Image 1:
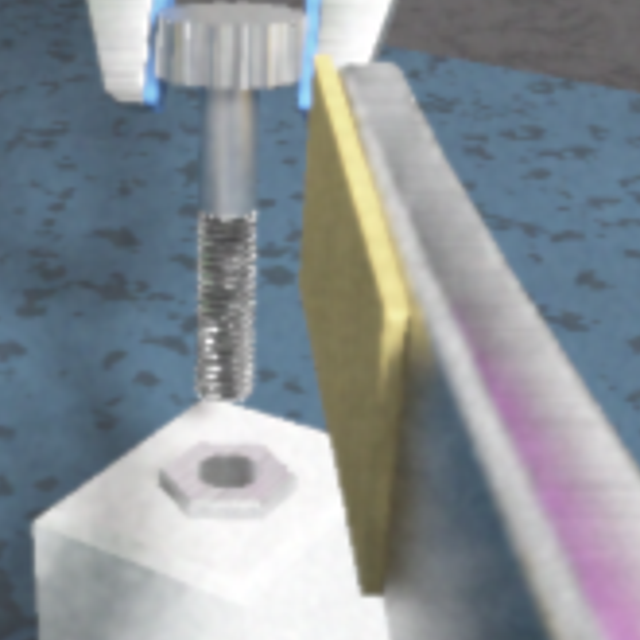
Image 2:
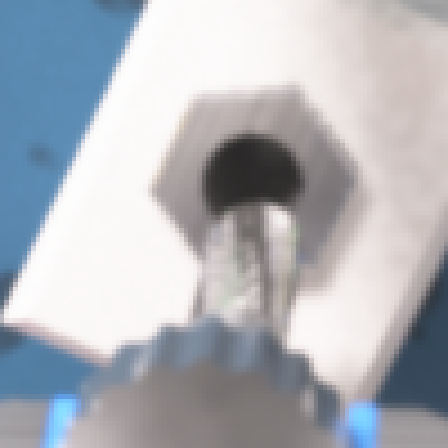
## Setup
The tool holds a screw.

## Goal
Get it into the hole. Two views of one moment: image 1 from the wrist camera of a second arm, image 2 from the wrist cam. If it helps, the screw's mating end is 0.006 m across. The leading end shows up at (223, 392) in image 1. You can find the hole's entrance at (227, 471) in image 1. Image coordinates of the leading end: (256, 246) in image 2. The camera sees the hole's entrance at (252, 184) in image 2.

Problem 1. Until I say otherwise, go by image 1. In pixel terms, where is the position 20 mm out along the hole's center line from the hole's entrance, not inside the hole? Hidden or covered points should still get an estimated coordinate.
(228, 290)
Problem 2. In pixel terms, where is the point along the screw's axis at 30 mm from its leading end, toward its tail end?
(229, 99)
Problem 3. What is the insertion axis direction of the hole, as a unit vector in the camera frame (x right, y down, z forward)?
[0.02, 0.93, 0.38]
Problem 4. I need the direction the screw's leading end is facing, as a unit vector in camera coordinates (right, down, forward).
[0.00, 0.96, 0.28]
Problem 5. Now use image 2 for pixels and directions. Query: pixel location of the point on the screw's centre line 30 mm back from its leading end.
(214, 434)
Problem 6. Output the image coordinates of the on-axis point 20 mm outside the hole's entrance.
(228, 249)
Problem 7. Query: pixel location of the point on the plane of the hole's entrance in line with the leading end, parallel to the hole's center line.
(263, 222)
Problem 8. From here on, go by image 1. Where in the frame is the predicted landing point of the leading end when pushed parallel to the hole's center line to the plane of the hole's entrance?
(223, 457)
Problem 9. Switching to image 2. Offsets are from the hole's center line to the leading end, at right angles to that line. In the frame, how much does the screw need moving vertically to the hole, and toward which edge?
2.6 mm, toward the top edge
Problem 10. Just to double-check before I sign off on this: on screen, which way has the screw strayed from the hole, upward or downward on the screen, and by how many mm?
Downward, 2.6 mm
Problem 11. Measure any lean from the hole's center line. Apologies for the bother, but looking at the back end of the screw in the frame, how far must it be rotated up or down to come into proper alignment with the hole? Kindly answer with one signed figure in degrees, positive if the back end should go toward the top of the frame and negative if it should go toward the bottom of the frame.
+6.0°
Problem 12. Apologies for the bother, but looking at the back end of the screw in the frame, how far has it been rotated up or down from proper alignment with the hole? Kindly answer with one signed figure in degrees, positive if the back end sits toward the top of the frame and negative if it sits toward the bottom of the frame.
-6.0°
